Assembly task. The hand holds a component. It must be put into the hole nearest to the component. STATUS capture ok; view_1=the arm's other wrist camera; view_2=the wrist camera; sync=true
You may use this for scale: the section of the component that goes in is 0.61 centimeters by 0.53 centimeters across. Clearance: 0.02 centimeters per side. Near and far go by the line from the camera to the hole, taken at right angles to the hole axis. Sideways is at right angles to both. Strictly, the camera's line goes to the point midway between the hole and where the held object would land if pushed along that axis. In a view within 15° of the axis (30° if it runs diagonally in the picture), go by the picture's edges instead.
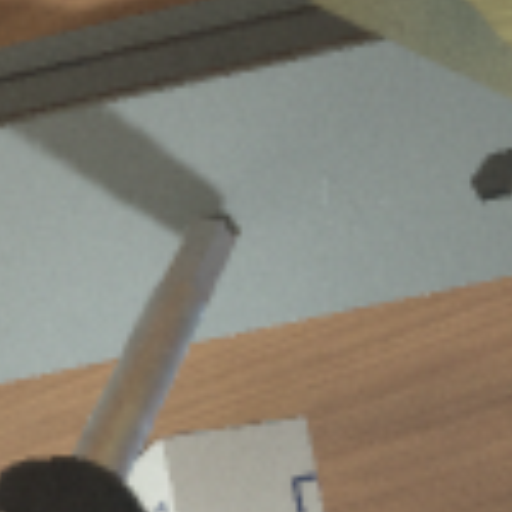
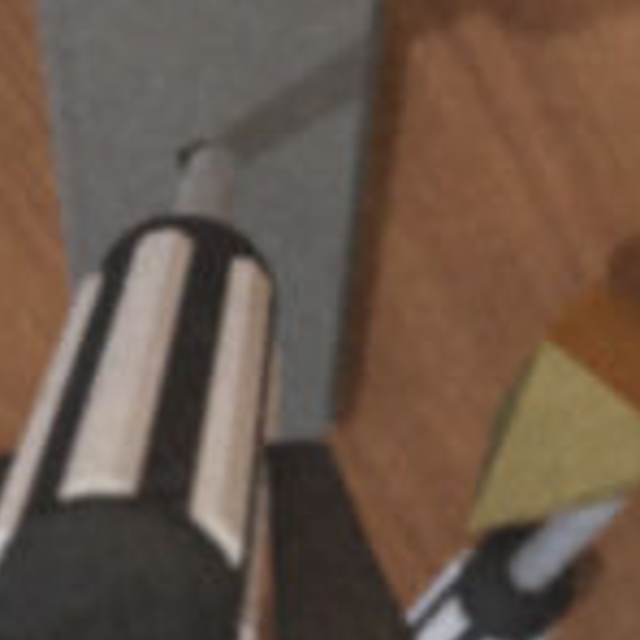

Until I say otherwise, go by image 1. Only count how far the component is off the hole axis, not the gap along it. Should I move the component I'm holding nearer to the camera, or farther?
I should move it farther.
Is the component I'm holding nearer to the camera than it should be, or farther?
It's nearer than it should be.
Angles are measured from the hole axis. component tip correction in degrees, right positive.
-32
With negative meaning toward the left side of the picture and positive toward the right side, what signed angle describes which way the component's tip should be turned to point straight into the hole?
-32°
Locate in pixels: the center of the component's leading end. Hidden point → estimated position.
[209, 235]
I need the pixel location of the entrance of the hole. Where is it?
[210, 237]
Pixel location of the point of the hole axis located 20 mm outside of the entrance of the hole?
[254, 353]
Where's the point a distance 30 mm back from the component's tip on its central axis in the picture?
[109, 446]
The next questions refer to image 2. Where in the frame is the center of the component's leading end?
[214, 166]
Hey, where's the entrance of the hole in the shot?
[202, 159]
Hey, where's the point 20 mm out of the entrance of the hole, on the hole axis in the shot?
[210, 298]
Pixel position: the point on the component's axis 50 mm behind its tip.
[174, 347]
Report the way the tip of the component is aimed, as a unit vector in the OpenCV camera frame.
[0.16, -0.48, 0.86]
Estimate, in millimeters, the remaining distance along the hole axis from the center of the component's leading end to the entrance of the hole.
2 mm
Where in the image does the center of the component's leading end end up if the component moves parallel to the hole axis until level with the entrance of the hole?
[214, 156]
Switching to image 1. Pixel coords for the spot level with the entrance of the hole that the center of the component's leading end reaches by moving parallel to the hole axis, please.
[206, 227]
